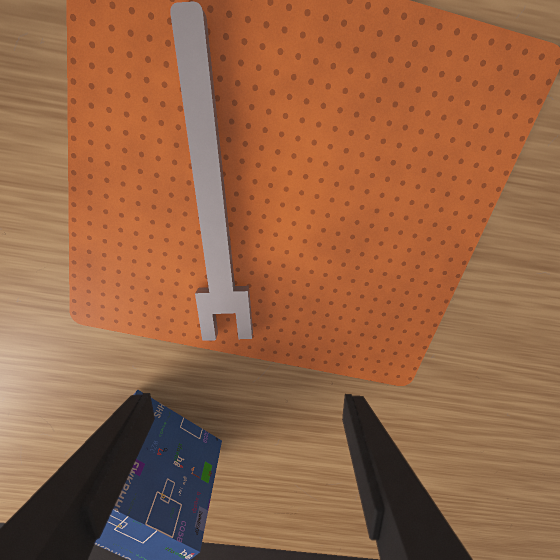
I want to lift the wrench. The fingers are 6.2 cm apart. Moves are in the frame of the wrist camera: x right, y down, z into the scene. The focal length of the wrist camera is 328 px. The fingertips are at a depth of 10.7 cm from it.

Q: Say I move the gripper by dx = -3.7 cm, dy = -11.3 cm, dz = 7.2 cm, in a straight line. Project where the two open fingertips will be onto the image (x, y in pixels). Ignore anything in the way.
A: (137, 148) and (250, 149)

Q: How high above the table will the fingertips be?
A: 3.8 cm

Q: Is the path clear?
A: Yes
